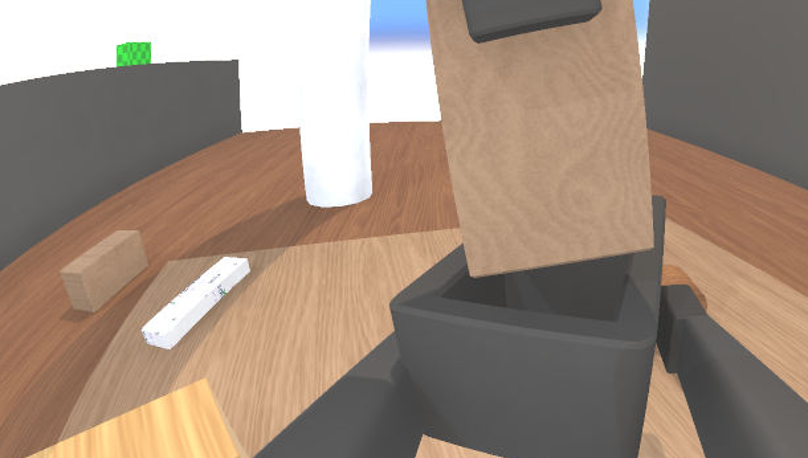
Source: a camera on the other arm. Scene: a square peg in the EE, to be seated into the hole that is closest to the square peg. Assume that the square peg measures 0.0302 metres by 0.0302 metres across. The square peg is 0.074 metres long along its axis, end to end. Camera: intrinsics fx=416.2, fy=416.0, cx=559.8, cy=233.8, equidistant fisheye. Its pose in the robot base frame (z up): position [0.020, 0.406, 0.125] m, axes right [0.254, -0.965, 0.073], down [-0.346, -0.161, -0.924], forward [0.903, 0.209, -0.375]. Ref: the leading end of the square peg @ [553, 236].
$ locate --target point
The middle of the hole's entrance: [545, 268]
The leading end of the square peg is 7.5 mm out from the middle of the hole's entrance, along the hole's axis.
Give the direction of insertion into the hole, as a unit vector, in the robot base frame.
[-0.02, -0.08, -1.00]

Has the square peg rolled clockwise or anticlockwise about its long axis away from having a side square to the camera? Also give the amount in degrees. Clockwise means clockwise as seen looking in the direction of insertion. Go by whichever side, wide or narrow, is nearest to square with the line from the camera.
Anticlockwise, 4.1 deg

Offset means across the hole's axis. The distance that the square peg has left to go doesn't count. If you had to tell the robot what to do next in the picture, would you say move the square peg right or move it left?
I'd say move it left.

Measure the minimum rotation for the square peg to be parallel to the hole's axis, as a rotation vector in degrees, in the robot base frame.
[7, 1, 0]

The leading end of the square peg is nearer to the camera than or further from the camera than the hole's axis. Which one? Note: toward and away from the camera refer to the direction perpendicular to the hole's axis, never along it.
Nearer

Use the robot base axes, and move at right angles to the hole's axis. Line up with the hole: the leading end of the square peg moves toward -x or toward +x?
+x

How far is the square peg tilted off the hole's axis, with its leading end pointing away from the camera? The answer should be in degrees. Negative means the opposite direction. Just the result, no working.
-1.3

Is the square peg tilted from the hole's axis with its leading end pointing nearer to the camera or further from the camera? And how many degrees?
Nearer, 1.3 deg

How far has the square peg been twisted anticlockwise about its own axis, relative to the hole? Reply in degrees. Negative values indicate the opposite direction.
22.1

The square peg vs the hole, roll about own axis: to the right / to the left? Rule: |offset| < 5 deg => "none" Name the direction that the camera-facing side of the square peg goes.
Right

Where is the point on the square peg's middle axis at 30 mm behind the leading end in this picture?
[533, 79]

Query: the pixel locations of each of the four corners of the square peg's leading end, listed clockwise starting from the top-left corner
[483, 226], [608, 207], [649, 250], [474, 277]

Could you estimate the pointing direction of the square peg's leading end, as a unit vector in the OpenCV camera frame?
[0.12, 0.94, 0.32]

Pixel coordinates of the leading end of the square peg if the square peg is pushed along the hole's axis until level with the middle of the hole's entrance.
[553, 271]

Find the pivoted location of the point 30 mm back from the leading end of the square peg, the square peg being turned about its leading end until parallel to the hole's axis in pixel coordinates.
[552, 77]
